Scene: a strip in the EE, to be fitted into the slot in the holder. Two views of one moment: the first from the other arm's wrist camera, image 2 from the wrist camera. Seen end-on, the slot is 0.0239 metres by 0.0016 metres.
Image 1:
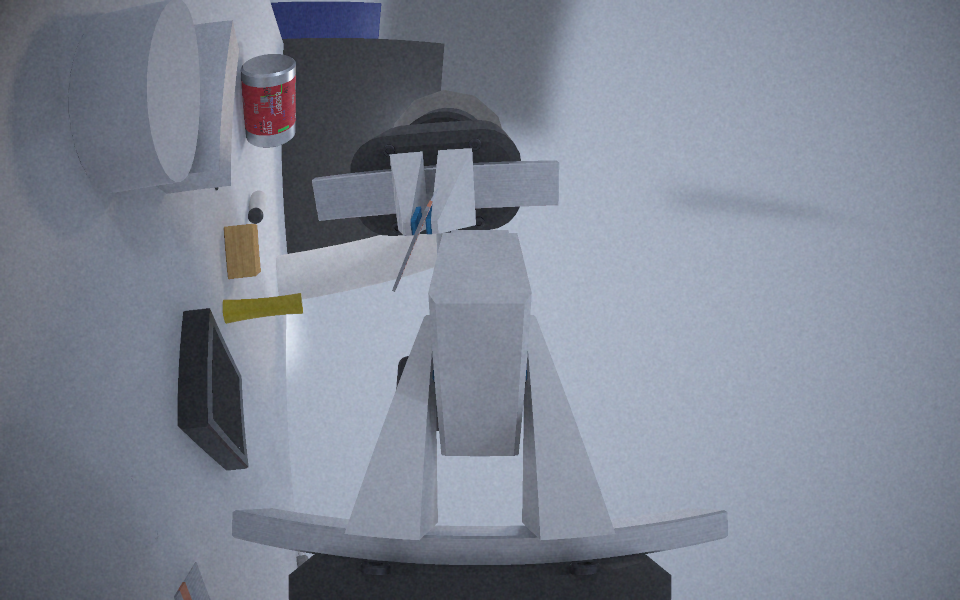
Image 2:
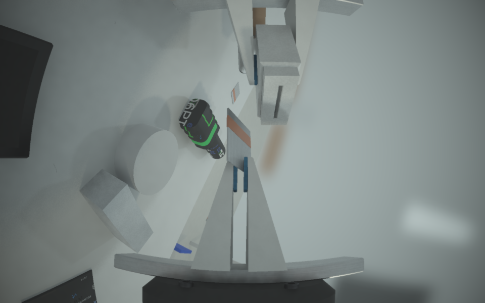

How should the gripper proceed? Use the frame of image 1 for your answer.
Roll the strip 25° clockwise, as seen from its tail end. Shift the strip 19.4 mm to the right and 8.2 mm further from the camera. Then guide it straight in.
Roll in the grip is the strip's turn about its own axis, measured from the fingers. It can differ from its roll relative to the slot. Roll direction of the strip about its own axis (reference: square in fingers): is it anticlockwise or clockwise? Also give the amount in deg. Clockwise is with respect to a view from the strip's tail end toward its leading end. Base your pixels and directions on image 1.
anticlockwise, 27°
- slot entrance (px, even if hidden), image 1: [479, 296]
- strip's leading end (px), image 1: [408, 252]
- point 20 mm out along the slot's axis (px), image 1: [479, 265]
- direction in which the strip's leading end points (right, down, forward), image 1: [-0.01, 0.46, -0.89]
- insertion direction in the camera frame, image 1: [0.00, 0.48, -0.88]
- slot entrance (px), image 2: [277, 104]
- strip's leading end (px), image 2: [239, 120]
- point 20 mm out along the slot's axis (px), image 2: [282, 144]
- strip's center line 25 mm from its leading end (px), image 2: [240, 168]
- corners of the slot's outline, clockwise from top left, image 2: [278, 86], [282, 86], [276, 118], [273, 118]
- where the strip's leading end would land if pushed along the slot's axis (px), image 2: [239, 119]
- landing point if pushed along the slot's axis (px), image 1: [408, 254]
